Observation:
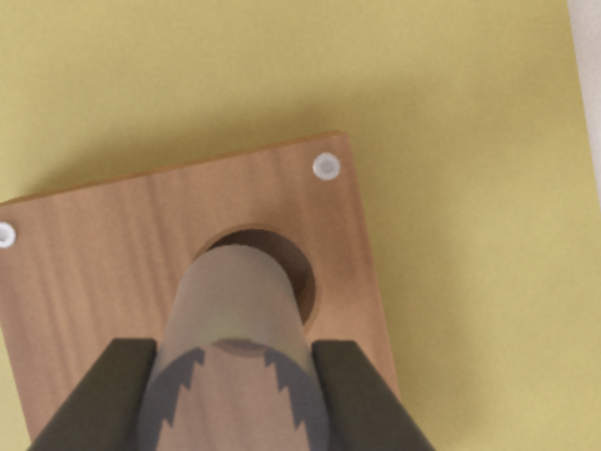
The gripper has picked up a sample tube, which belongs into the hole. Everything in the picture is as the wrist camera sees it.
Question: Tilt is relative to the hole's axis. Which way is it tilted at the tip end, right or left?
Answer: left
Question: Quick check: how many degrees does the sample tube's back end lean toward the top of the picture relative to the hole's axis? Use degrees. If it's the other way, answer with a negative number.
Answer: -1
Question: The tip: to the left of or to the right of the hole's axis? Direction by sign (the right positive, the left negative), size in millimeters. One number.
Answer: -3
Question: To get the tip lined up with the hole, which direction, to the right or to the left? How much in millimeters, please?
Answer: Right, 3 mm
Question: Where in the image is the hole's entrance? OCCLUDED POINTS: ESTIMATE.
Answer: (253, 291)
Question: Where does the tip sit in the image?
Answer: (235, 301)
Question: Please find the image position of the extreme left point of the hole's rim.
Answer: (191, 291)
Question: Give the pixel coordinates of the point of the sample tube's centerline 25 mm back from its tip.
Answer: (234, 333)
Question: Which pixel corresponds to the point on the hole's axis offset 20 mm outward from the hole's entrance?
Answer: (251, 312)
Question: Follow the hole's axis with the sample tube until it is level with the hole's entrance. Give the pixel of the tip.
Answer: (236, 294)
